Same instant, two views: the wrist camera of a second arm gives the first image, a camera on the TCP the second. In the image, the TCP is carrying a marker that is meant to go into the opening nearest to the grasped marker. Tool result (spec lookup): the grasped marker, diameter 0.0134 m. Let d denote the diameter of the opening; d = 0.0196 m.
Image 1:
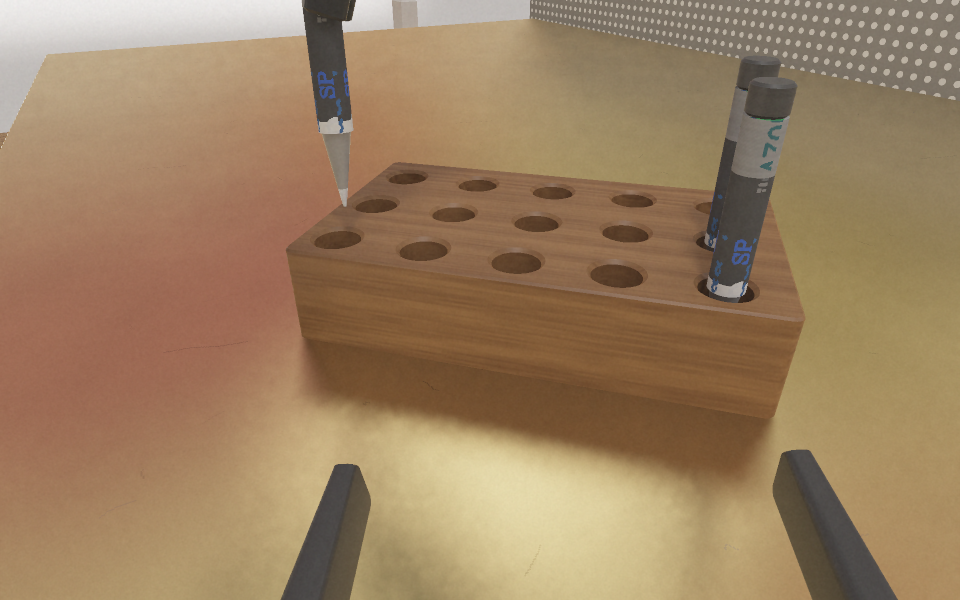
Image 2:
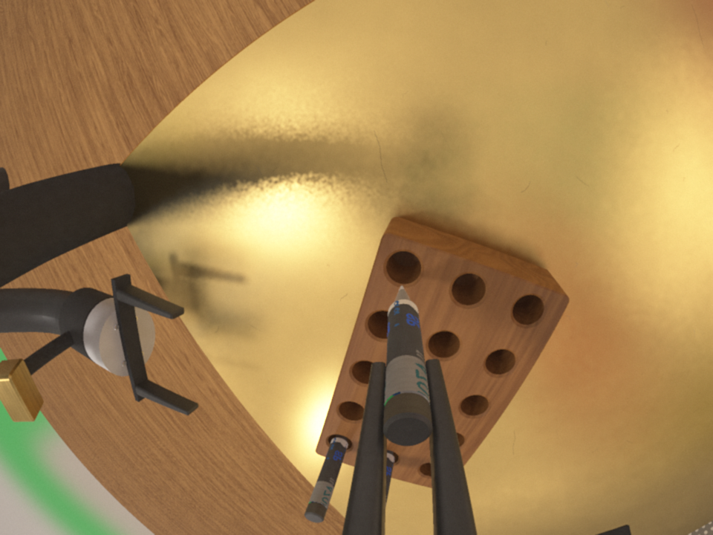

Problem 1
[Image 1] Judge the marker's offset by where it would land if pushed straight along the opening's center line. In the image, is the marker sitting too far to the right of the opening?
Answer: Yes

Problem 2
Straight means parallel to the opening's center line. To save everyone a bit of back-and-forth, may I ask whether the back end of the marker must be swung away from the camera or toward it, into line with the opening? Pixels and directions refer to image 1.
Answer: Toward
